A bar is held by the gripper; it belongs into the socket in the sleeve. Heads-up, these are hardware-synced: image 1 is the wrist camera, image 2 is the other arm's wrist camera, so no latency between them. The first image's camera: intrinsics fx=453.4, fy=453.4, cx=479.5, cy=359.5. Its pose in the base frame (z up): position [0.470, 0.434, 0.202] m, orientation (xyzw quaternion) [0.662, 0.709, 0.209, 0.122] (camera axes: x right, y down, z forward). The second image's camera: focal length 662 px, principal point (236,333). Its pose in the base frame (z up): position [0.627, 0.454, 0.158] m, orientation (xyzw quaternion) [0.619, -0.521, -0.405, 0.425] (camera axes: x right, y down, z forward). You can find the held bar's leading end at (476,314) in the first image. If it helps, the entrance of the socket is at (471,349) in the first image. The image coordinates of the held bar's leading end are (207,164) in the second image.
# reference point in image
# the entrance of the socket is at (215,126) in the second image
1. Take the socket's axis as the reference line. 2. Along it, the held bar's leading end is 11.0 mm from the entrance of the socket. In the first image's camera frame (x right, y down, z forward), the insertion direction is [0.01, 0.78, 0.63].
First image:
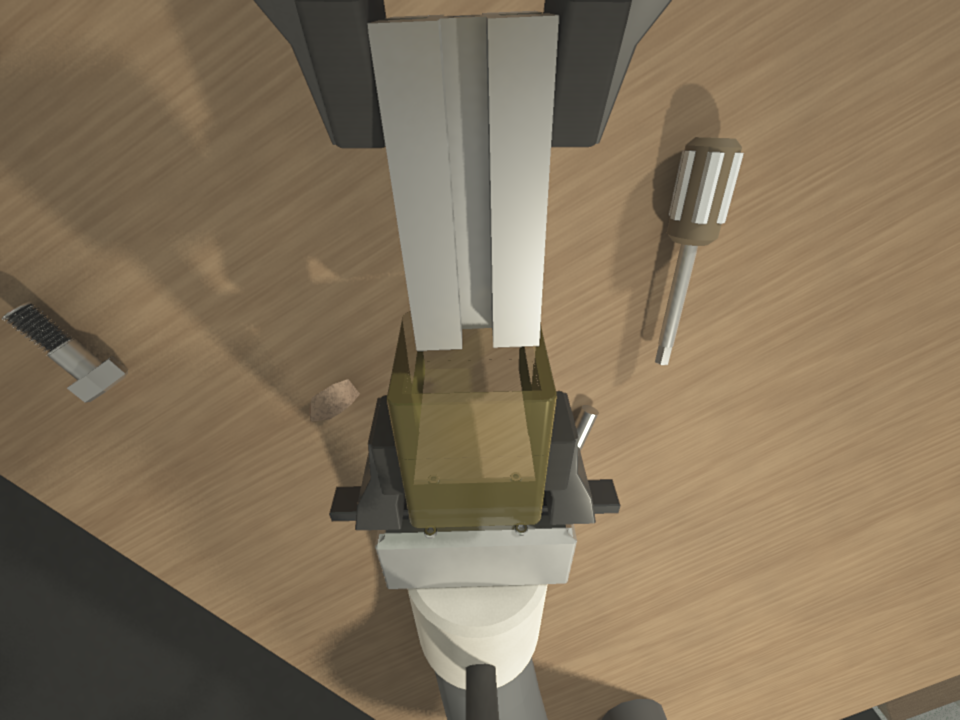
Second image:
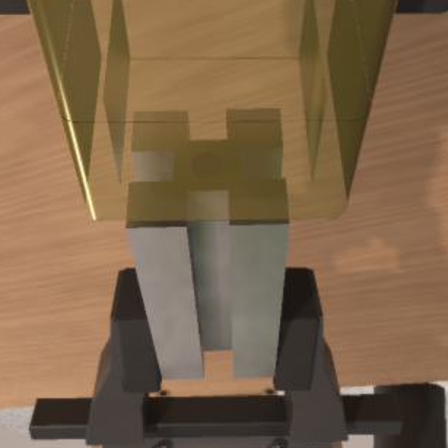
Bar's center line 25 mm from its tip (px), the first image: (472,225)
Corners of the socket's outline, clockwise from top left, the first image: (419,320), (521,317), (532,385), (410,388)
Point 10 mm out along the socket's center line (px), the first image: (470,320)
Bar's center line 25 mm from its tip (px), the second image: (212,243)
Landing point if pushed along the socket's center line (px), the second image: (205,121)
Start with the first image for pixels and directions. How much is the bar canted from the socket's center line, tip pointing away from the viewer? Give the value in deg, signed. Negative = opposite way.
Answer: 0
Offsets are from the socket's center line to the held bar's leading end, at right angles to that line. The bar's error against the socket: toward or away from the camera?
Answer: Away
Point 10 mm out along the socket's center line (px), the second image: (216,166)
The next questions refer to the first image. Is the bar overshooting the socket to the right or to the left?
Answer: right
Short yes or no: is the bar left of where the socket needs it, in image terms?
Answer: No
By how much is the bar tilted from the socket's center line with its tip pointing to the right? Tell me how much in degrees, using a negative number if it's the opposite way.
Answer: 1
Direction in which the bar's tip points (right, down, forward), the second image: [-0.01, -0.49, -0.87]
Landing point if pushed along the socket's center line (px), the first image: (477,346)
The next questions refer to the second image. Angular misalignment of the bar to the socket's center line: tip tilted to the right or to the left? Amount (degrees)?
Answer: Left, 1°
